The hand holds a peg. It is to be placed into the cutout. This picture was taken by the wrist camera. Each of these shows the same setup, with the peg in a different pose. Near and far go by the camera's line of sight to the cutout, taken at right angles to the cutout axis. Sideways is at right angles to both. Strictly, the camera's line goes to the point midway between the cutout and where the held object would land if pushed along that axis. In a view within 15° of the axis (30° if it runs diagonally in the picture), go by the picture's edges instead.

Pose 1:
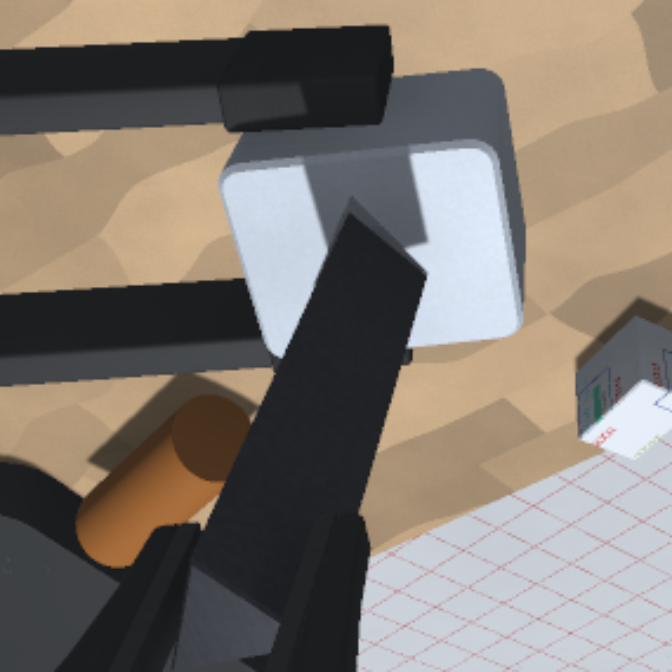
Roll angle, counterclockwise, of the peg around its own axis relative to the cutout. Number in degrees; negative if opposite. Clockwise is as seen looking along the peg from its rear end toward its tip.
9
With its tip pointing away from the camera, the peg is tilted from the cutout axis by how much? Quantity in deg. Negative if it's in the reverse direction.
2
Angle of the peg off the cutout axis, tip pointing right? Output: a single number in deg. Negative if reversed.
4
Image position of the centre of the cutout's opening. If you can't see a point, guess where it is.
[364, 252]

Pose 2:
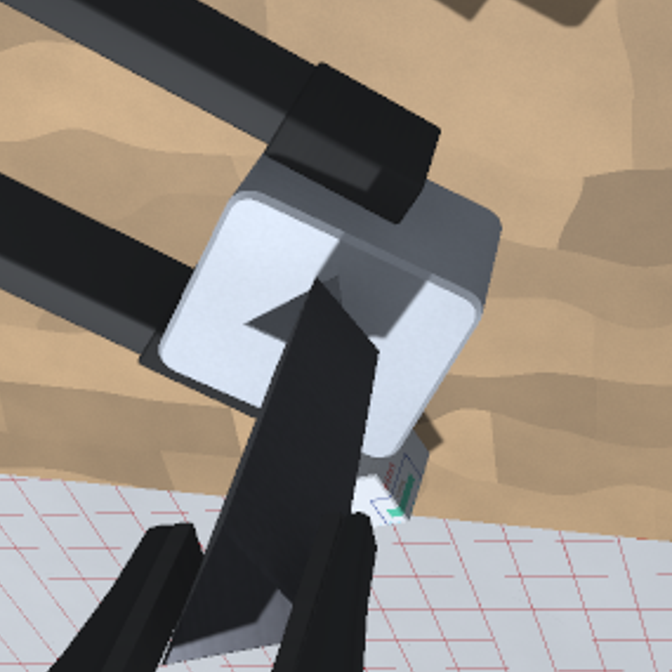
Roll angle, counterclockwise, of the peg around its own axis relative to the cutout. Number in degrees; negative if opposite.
34
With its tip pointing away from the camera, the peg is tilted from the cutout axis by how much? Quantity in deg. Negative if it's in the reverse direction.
16
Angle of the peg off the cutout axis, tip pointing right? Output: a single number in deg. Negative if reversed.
-3
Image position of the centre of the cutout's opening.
[310, 324]

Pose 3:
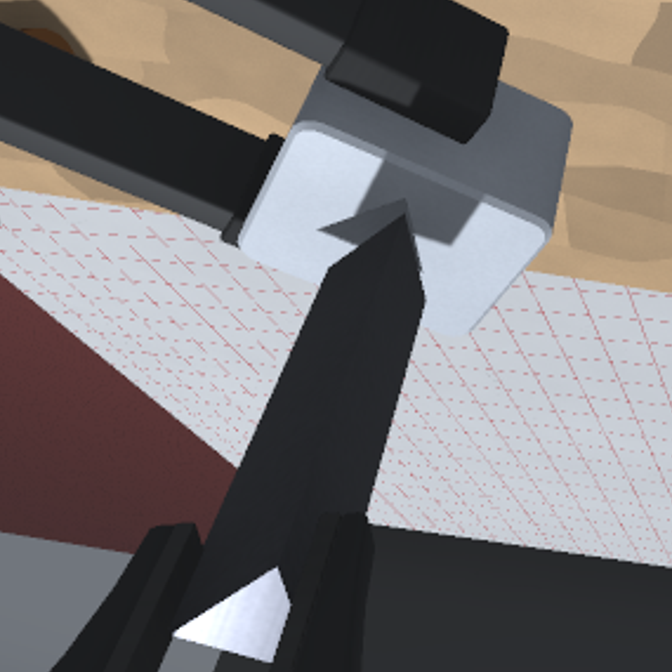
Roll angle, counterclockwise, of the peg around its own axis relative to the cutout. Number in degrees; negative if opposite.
8
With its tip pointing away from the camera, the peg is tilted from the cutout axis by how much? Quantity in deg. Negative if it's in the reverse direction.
20
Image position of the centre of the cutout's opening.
[381, 234]

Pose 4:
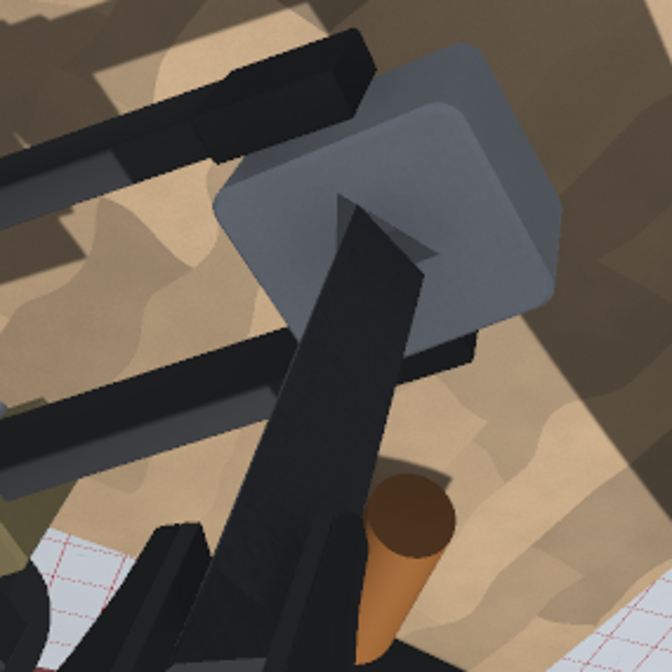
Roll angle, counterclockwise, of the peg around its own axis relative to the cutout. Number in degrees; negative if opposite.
-19
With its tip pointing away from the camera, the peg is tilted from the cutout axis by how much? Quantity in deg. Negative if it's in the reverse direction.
-1
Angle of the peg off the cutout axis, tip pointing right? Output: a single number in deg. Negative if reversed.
-2
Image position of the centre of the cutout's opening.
[370, 248]

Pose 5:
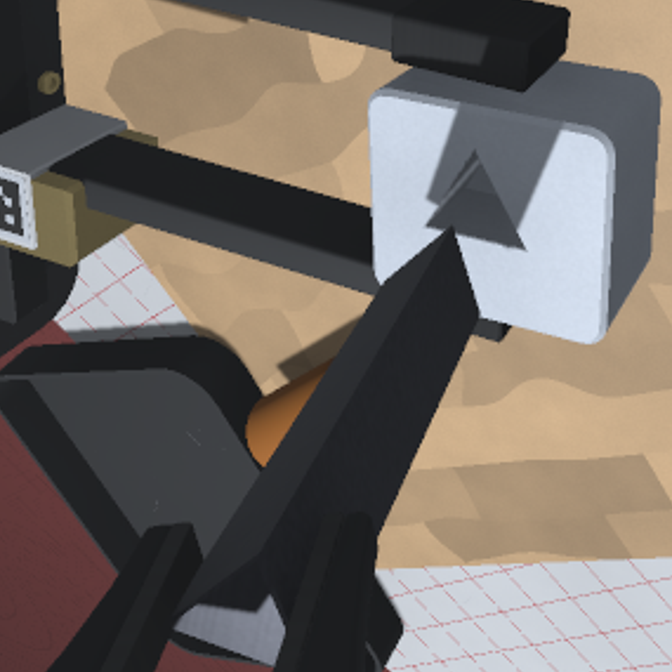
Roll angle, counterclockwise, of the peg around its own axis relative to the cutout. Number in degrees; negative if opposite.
-14
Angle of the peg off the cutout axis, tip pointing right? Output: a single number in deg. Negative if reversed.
-9
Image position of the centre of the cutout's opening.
[474, 209]

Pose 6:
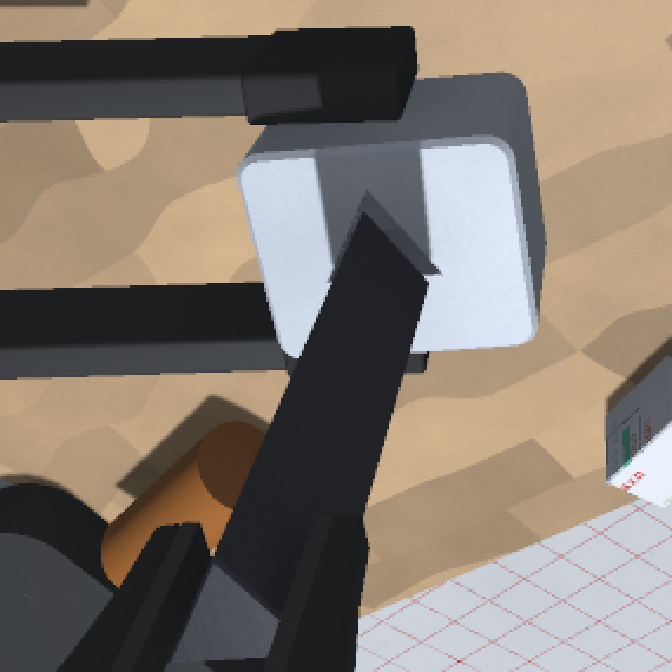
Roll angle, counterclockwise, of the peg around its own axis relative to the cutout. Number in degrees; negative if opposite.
0
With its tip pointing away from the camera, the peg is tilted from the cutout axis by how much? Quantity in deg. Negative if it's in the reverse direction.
0
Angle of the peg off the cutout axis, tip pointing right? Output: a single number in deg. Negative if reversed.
0
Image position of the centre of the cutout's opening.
[378, 249]

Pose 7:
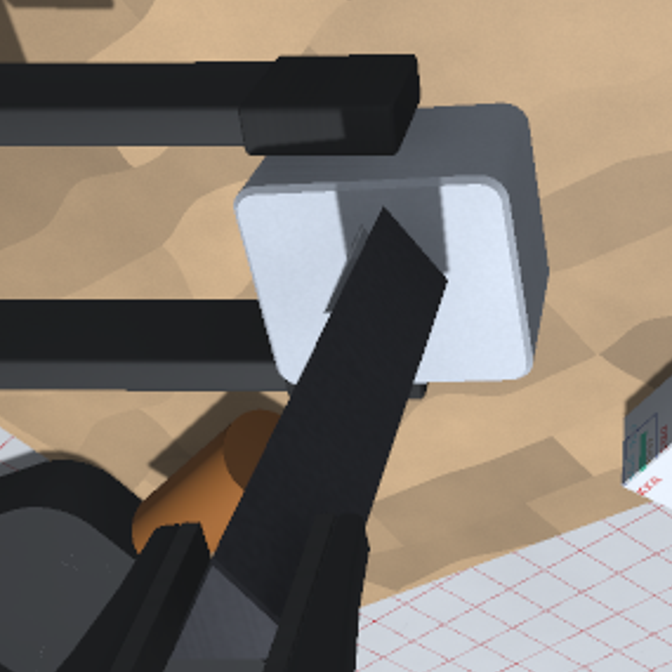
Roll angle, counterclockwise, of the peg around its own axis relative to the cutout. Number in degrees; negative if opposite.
-1
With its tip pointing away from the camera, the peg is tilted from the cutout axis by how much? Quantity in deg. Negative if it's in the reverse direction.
1
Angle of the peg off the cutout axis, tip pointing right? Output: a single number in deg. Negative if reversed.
0
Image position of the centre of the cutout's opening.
[373, 283]
